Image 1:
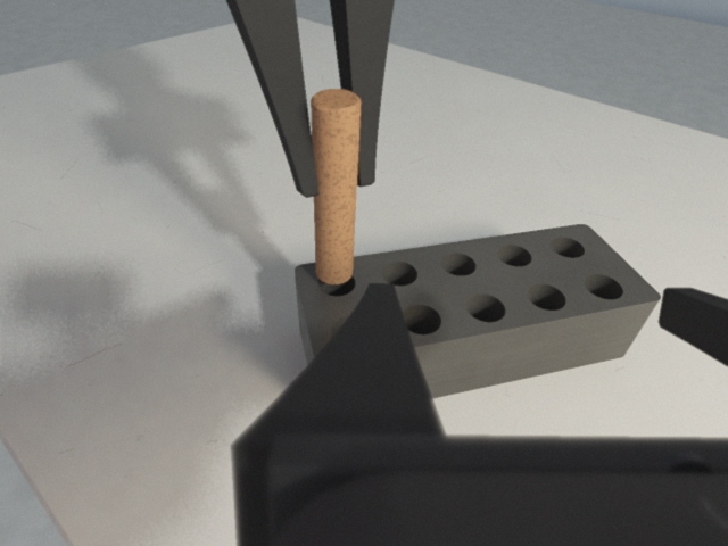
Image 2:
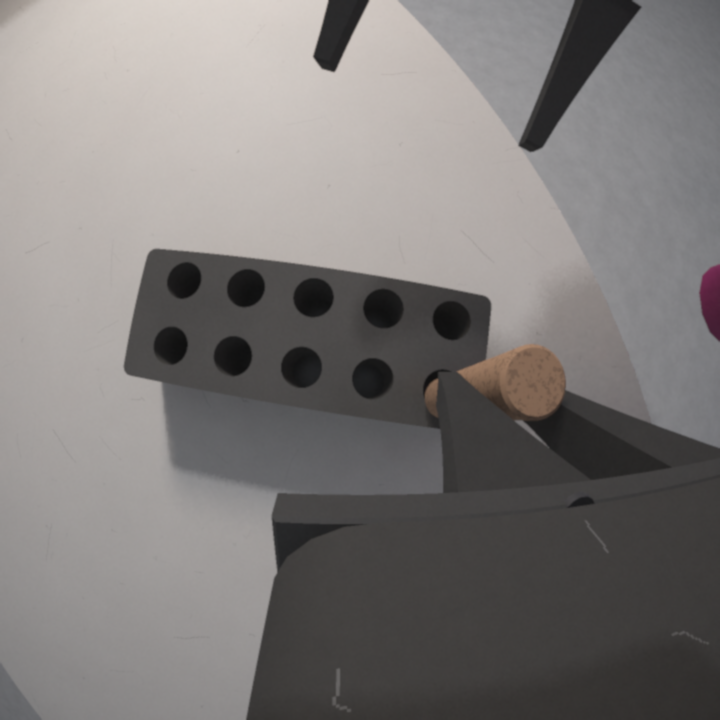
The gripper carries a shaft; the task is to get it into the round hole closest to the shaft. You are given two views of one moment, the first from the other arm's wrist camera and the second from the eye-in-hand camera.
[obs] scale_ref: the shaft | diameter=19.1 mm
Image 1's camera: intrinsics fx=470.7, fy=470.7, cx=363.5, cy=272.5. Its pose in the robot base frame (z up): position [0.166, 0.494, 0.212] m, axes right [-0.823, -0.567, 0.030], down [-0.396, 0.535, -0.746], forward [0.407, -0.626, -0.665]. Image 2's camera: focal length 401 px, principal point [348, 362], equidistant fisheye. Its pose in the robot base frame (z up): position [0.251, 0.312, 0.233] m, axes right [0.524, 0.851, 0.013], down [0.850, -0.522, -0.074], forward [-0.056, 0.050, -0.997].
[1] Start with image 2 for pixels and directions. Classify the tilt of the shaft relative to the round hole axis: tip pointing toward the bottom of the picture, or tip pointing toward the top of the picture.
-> Down
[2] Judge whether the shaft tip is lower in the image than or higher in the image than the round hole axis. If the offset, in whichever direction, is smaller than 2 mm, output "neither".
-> Lower
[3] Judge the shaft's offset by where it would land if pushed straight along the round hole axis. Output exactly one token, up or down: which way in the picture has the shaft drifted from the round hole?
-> down
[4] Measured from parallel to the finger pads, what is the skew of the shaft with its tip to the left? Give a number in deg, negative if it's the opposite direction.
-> 0
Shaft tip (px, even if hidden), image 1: [334, 272]
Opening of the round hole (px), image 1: [336, 283]
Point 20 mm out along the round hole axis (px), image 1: [336, 253]
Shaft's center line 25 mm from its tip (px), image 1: [334, 235]
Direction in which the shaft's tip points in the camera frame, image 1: [-0.05, 0.71, 0.70]
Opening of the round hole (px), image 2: [442, 389]
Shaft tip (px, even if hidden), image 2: [444, 398]
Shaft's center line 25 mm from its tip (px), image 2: [459, 395]
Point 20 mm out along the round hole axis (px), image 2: [454, 389]
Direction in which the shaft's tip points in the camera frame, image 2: [-0.01, 0.13, 0.99]
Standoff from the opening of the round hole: 3.9 mm
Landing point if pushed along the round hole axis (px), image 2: [442, 398]
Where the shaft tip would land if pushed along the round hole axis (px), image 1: [334, 277]
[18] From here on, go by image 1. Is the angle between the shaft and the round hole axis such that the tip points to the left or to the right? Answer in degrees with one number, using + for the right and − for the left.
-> -1
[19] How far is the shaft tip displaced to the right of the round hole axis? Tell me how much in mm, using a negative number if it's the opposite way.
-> -1.2
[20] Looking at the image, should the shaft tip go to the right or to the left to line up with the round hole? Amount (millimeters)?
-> Right, 1.2 mm
